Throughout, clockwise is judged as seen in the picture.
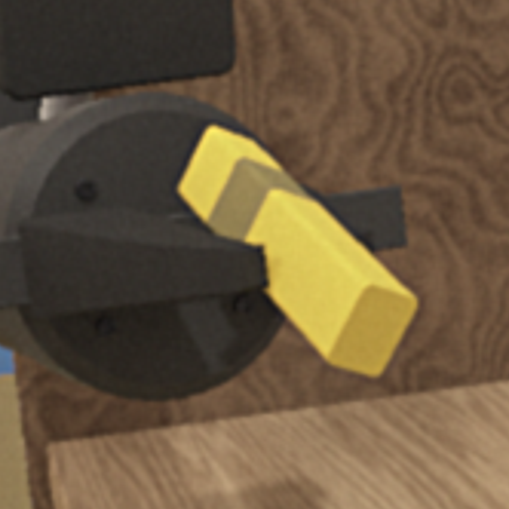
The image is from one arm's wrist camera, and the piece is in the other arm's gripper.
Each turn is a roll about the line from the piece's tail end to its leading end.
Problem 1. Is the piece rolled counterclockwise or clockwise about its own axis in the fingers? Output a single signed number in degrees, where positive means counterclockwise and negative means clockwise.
-26
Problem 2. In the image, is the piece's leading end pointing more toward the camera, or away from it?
Toward
